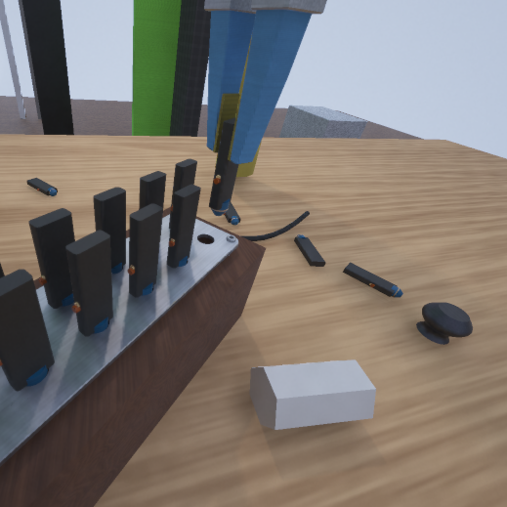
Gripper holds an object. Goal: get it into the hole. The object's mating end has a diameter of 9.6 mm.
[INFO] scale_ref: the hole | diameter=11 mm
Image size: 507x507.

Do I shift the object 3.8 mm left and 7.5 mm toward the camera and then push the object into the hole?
No. That move goes the wrong way. Shift the object 3.8 mm left and 7.5 mm away from the camera. Then push it straight in.

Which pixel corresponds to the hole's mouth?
(205, 239)

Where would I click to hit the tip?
(217, 214)

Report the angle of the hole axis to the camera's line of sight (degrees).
56°

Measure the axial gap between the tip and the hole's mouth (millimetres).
22.8 mm

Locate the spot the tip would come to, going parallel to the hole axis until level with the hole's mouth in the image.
(210, 247)

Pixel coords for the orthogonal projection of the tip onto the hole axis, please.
(212, 206)

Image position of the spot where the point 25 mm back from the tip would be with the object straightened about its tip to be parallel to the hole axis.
(227, 170)
